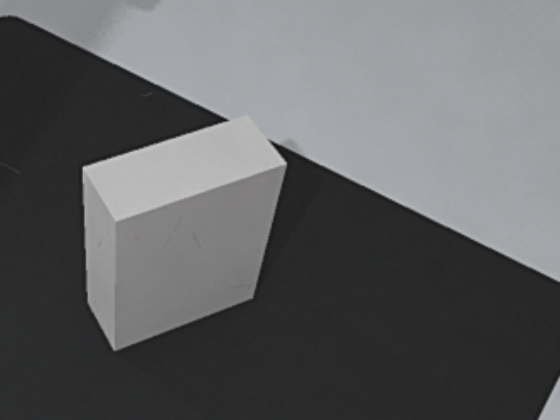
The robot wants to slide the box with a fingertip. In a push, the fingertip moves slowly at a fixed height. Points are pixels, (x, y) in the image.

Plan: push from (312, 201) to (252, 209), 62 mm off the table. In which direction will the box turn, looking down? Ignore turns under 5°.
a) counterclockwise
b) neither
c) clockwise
b
